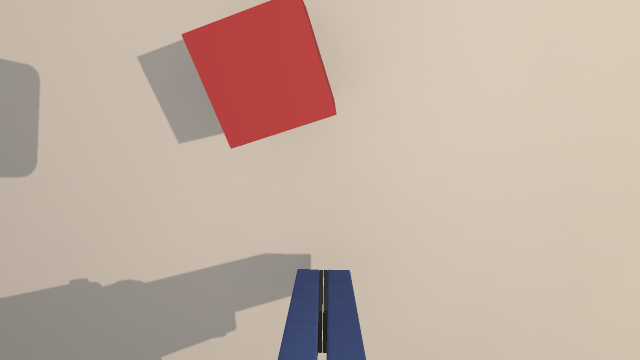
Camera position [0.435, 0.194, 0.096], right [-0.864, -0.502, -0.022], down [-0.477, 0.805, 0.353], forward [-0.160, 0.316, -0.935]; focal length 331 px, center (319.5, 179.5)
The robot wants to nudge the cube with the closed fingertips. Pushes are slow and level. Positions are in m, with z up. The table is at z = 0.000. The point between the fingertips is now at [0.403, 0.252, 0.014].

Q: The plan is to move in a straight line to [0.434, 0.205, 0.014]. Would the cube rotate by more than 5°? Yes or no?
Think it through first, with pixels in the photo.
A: The push goes from [323, 290] to [308, 101].
In the photo, it goes mostly up.
The center of mass is at [271, 72].
The push's line passes right of the center of mass.
Pushing up, right of the center of mass, turns it counterclockwise.
Answer: Yes

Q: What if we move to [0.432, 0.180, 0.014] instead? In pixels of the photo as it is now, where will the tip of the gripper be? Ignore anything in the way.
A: [373, 4]

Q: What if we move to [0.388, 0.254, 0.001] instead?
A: [355, 286]

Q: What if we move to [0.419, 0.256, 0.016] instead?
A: [268, 280]

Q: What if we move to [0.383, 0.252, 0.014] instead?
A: [377, 316]
